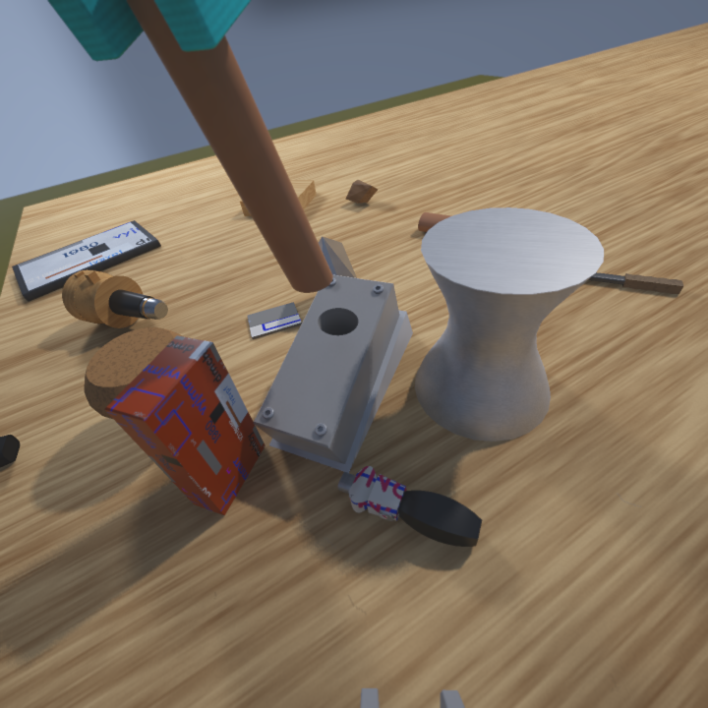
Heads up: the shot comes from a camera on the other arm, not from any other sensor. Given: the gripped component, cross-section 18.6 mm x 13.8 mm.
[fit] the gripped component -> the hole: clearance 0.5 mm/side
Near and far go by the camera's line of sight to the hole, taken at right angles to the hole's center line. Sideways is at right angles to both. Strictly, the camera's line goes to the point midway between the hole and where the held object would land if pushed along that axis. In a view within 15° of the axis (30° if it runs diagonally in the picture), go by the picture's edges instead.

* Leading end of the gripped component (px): [311, 280]
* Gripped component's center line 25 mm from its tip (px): [284, 227]
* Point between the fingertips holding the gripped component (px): [178, 21]
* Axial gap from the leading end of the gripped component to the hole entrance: 0.0272 m
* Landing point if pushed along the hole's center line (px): [330, 319]
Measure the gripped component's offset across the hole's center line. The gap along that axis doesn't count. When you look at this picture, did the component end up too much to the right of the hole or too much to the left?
left
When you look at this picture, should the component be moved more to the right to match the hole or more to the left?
right
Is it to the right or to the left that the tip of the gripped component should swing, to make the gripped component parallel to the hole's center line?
Left
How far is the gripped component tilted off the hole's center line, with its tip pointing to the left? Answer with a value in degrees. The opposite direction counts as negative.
-2
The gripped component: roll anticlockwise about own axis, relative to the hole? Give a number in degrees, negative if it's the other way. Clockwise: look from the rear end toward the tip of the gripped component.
0
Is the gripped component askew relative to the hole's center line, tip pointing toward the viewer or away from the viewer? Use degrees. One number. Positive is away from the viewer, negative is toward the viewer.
-8
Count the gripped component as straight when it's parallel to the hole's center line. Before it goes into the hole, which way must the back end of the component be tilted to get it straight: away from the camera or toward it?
The back end must be tilted 8° toward the camera.
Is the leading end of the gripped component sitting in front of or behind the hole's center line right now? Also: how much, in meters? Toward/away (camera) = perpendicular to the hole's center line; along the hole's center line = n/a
0.0029 m behind
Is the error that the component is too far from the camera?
Yes
